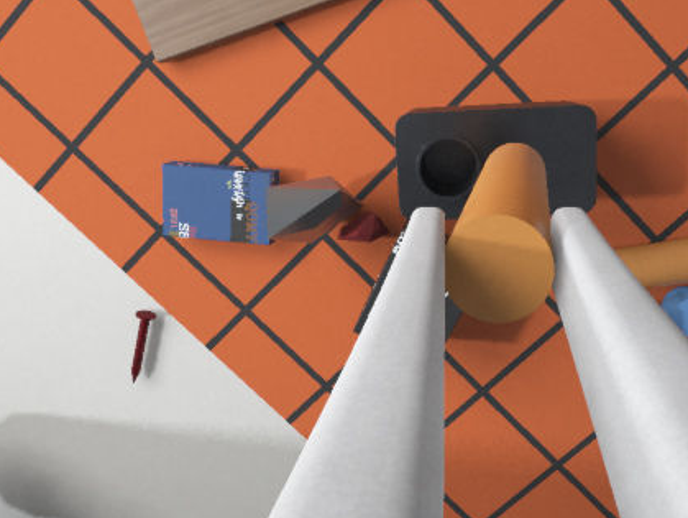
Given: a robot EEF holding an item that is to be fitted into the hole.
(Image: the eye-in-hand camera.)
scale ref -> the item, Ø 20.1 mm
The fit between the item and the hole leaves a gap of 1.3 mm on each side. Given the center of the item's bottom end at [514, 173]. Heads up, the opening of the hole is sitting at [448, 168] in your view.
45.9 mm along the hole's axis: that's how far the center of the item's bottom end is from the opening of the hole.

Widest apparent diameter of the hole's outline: 57 px
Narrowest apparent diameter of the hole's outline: 57 px
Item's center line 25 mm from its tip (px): [512, 186]
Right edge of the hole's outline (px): [476, 168]
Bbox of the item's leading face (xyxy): [484, 142, 545, 203]
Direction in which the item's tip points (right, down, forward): [0.15, -0.26, 0.95]
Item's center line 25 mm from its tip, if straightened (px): [520, 185]
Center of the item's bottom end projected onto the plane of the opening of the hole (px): [506, 157]
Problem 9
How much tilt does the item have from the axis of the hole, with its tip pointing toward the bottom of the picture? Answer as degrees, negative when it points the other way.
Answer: -1
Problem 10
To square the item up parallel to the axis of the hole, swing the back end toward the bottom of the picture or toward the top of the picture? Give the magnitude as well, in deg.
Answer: 1° up
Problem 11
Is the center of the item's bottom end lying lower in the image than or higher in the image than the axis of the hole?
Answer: Higher
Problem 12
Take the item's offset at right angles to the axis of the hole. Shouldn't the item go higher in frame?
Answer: No
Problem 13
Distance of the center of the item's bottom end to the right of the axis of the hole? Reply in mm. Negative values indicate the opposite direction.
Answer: +23
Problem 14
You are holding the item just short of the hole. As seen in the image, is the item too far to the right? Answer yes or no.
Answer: Yes
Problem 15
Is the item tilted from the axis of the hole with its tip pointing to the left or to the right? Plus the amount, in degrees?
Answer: 5° right
